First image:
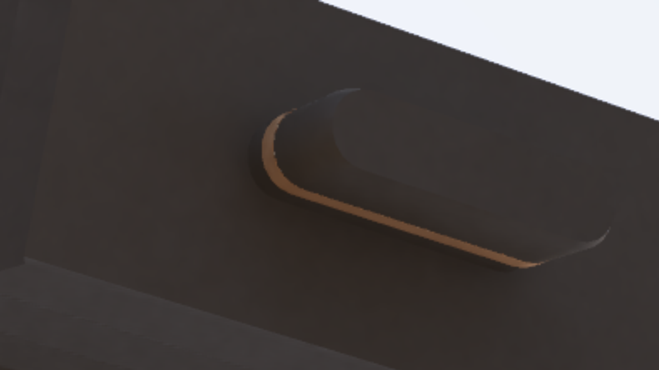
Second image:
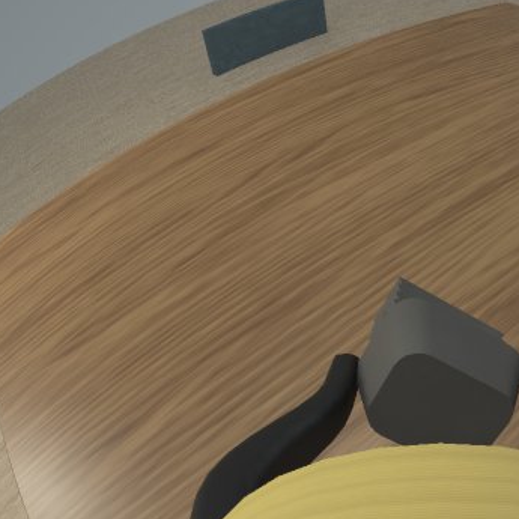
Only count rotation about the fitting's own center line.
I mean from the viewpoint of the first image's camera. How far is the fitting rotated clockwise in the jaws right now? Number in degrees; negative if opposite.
-31
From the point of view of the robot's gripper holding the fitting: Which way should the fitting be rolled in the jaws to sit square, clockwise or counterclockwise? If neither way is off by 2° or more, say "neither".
Counterclockwise
